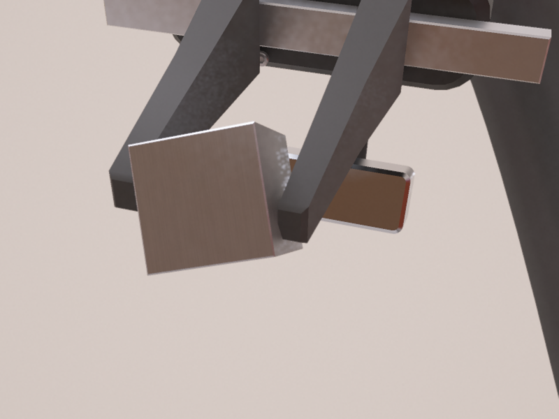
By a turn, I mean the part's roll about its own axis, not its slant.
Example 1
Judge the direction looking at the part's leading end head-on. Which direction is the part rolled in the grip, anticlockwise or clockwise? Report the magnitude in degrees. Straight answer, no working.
19.0° anticlockwise
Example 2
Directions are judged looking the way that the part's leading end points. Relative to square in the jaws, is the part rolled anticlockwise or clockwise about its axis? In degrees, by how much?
19.0° clockwise
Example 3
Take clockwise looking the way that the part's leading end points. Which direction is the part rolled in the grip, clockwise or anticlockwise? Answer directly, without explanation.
Clockwise
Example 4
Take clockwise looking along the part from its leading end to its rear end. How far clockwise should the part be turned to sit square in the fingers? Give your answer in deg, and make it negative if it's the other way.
19.0
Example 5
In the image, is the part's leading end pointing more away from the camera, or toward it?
Toward
